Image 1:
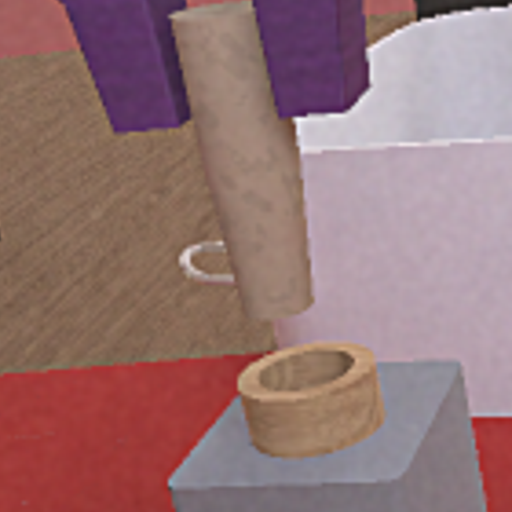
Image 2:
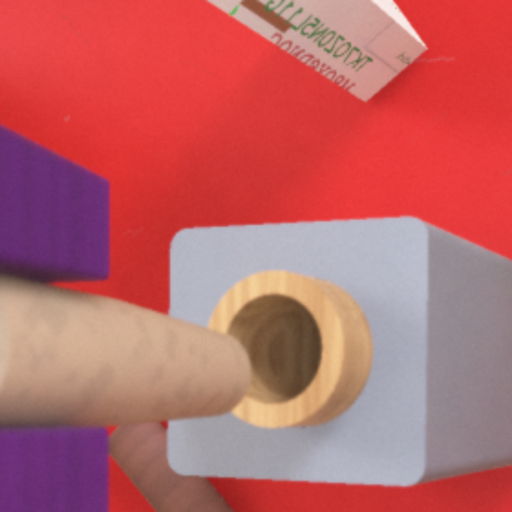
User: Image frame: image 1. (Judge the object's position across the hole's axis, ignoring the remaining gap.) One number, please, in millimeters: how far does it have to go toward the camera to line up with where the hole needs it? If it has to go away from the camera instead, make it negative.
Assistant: +4 mm

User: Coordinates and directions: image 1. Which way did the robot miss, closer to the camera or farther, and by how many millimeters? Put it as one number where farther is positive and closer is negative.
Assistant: +4 mm

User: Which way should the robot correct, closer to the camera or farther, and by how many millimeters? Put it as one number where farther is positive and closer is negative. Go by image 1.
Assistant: -4 mm

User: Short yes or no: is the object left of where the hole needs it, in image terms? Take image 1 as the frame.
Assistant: Yes

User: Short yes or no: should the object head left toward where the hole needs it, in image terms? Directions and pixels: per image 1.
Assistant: No

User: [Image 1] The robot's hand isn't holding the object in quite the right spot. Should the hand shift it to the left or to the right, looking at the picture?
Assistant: It should shift it to the right.

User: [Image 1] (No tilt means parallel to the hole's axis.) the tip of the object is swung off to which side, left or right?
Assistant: left

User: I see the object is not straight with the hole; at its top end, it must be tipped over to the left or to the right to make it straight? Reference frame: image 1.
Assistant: It must be tipped to the left.

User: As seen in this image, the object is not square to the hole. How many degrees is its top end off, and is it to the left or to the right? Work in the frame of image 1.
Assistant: 2 degrees, to the right
